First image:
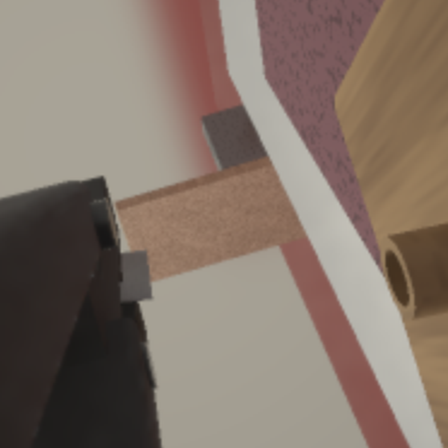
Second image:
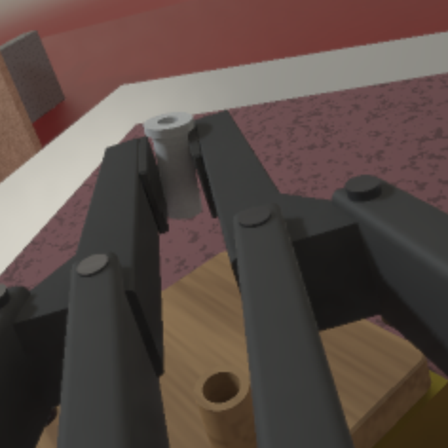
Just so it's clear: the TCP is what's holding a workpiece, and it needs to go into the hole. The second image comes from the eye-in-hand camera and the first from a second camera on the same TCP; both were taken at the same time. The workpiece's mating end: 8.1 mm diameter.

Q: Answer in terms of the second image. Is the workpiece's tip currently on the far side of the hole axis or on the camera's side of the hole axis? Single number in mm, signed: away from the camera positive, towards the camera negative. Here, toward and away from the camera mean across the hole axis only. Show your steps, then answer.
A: The second image: tip at (184, 210), hole at (221, 386)
The first image: tip at (149, 274), hole at (396, 277)
Let g be the gap along the axis, d the offset away from the second image's camera, and s the offset to the right in the second image
s ≈ 3.9 mm
In the second image it looks 35.0 mm out along the axis: 0.75 g + 0.66 d - 0.01 s = 35.0
In the first image it looks 36.8 mm out along the axis: 0.96 g + 0.25 d - 0.11 s = 36.8
Solving: g = 35.4 mm, d = 12.8 mm
Answer: 12.8
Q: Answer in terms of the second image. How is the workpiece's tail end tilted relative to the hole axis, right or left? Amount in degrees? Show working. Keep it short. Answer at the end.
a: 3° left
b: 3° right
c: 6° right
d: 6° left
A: Tip at (184, 210)
20 mm back along its center line: (169, 127)
If it were straight, that would be at (159, 130)
The difference has a component of 9.8 px right
At about 4.56 px/mm, that's 9.8 / 4.56 = 2.1 mm
Its tail end leans asin(2.1 / 20) = 6° that way, so its tip points left
Answer: c
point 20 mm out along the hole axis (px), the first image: (261, 306)
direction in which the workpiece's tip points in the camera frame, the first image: [0.99, -0.12, -0.03]
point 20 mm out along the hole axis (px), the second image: (196, 308)
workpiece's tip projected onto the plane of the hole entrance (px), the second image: (225, 341)
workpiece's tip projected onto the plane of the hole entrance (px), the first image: (362, 228)
